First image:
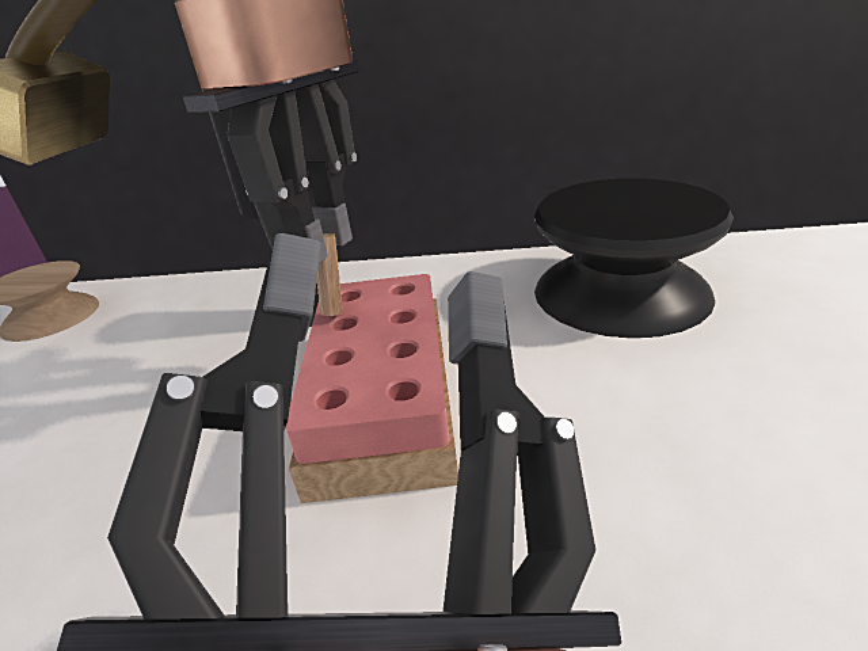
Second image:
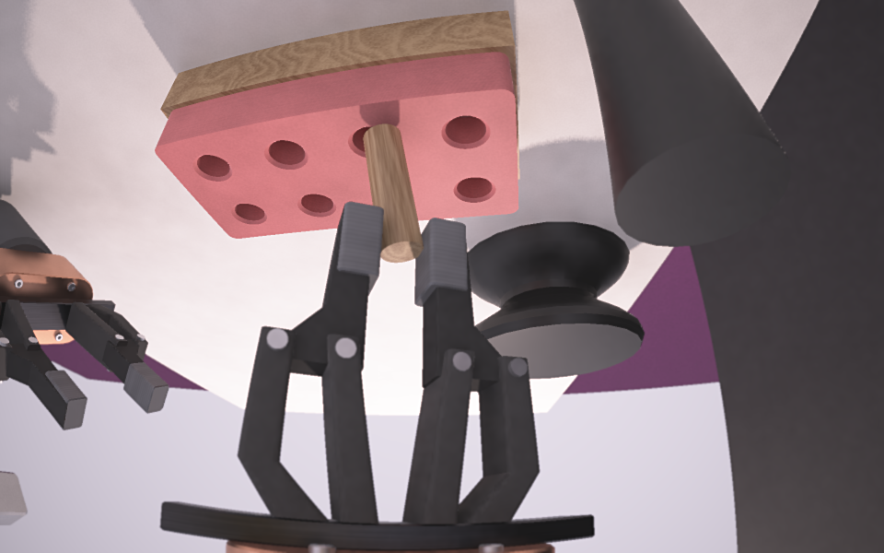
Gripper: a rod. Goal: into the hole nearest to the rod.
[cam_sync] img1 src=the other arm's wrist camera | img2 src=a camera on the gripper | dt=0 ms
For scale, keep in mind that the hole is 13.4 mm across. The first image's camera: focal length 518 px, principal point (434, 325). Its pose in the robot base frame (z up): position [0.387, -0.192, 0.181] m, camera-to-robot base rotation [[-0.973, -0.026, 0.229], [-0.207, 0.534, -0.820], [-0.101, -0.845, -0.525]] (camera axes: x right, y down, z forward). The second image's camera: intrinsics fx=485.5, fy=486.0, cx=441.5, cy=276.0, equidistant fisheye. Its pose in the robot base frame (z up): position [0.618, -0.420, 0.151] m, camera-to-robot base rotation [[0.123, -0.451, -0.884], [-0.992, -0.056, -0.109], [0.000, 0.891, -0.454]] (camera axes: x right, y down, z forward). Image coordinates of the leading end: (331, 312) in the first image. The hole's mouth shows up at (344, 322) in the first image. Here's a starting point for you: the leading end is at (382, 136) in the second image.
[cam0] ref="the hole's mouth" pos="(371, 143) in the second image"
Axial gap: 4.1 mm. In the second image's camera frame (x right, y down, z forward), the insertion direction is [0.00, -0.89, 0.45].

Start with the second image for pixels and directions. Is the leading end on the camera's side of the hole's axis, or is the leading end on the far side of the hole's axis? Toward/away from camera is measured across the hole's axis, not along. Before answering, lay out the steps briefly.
The second image: leading end at (382, 136), hole at (371, 143)
The first image: leading end at (331, 312), hole at (344, 322)
Let g be the gap along the axis, d the offset away from the second image's camera, and s the offset to the right in the second image
s ≈ 3.2 mm
In the second image it looks -2.3 mm out along the axis: 0.74 g + 0.67 d - 0.01 s = -2.3
In the first image it looks 6.9 mm out along the axis: 0.87 g - 0.25 d + 0.43 s = 6.9
Solving: g = 4.1 mm, d = -7.9 mm
Answer: camera's side
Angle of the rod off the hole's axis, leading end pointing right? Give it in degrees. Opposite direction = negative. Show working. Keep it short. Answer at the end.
Leading end at (382, 136)
30 mm back along its center line: (395, 216)
If it were straight, that would be at (374, 215)
The difference has a component of 21.1 px right
At about 3.55 px/mm, that's 21.1 / 3.55 = 5.9 mm
Its back end leans asin(5.9 / 30) = 11° that way, so its leading end points left
Answer: -11
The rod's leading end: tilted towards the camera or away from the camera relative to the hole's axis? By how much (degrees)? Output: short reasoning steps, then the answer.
Leading end at (382, 136)
30 mm back along its center line: (395, 216)
If it were straight, that would be at (374, 215)
The difference has a component of 0.7 px away from the camera
At about 1.99 px/mm, that's 0.7 / 1.99 = 0.4 mm
Its back end leans asin(0.4 / 30) = 1° that way, so its leading end points towards the camera
Answer: towards, 1°
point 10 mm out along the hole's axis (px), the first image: (340, 306)
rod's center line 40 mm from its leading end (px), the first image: (323, 238)
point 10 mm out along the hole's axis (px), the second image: (369, 165)
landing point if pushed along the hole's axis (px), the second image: (383, 127)
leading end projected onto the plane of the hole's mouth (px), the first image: (333, 318)
